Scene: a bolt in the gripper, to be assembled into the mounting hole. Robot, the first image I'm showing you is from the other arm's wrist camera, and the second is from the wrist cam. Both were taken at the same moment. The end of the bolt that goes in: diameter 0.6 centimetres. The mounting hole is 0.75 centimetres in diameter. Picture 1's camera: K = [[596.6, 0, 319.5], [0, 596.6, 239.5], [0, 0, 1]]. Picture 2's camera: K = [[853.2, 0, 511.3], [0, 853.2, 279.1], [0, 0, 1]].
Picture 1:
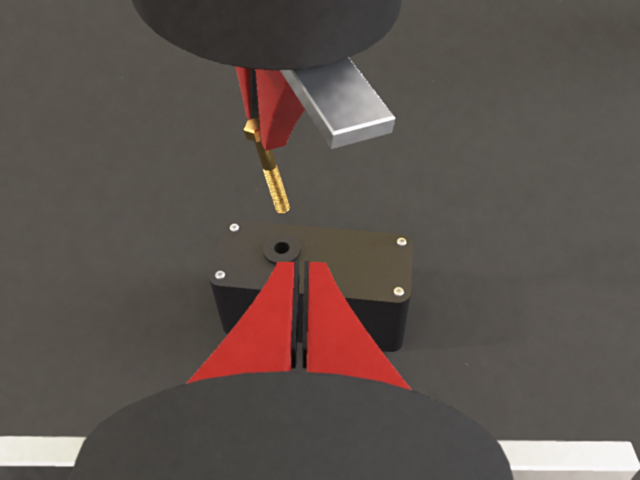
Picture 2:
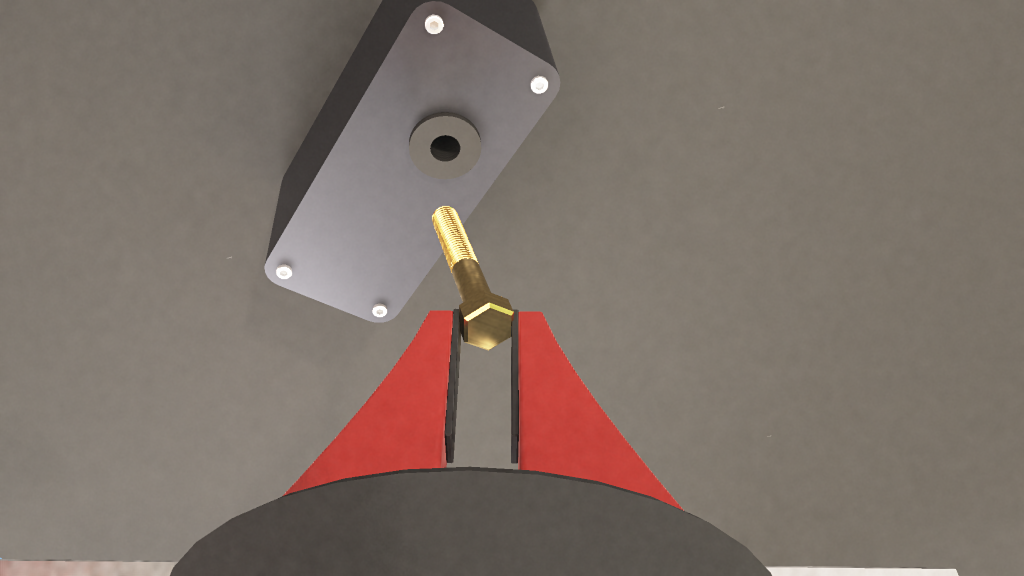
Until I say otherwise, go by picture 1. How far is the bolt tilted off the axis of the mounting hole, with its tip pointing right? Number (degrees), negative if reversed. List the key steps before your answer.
Tip at (283, 208)
30 mm back along its center line: (265, 154)
If it were straight, that would be at (277, 157)
The difference has a component of 11.4 px left
At about 2.5 px/mm, that's 11.4 / 2.5 = 4.6 mm
Its tail end leans asin(4.6 / 30) = 9° that way, so its tip points right
=> +9
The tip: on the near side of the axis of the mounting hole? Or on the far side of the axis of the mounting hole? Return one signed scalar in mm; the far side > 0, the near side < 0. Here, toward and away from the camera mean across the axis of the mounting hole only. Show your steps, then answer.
Picture 1: tip at (283, 208), mounting hole at (281, 247)
Picture 2: tip at (444, 217), mounting hole at (445, 148)
Let g be the gap along the axis, d the offset away from picture 1's camera, and s the offset to the right in picture 1
s ≈ 2.4 mm
In picture 1 it looks 16.8 mm out along the axis: 0.64 g + 0.77 d - 0.01 s = 16.8
In picture 2 it looks -1.4 mm across the axis (right is positive): 0.94 d - 0.34 s = -1.4
Solving: g = 27.0 mm, d = -0.6 mm
=> -0.6
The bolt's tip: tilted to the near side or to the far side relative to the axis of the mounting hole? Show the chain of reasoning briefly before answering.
If it were straight, the bolt would be seen about 44° from end-on
It's seen about 50° from end-on
Its tail end leans 50 - 44 = 6° to the far side, so its tip points to the near side
=> near side
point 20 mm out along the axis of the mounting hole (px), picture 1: (278, 219)
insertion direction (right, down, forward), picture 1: [0.02, 0.65, 0.76]
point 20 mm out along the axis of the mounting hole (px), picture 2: (448, 192)
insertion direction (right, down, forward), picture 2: [-0.10, -0.62, 0.77]
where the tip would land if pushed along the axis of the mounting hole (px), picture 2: (440, 156)
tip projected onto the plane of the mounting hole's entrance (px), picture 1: (287, 248)
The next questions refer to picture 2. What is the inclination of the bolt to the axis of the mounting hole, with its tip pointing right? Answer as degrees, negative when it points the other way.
-9
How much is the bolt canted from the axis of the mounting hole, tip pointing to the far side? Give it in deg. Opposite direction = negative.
+6
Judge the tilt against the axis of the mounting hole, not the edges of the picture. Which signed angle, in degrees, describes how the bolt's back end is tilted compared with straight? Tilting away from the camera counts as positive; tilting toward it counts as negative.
-6°
